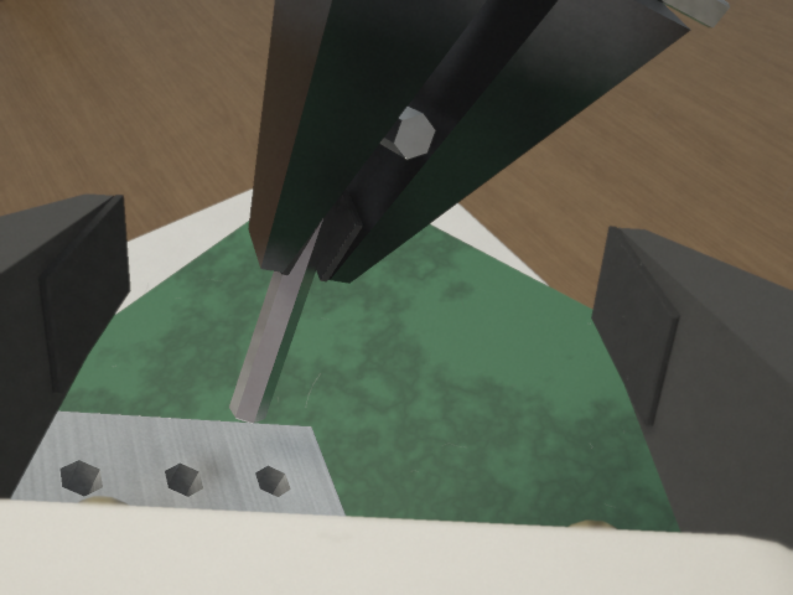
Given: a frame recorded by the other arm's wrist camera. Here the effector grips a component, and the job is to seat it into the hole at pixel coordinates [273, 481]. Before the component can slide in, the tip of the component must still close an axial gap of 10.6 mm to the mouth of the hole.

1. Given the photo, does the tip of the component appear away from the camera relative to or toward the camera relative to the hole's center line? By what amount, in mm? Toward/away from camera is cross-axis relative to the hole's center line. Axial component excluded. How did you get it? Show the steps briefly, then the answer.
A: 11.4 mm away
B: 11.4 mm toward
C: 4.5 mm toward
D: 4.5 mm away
Tip at (246, 415), hole at (273, 481)
Gap along the axis ≈ 10.6 mm
Pushed straight in, it lands at (230, 442)
Its miss has a component of 12.0 px away from the camera
Scale that way ≈ 2.69 px/mm
Offset = 12.0 / 2.69 = 4.5 mm
Final answer: D
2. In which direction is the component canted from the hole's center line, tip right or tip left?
Right
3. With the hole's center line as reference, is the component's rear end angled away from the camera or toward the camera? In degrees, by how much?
13° away
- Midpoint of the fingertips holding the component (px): (297, 260)
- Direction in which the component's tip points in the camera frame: [-0.34, 0.90, 0.28]
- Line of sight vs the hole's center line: 47°
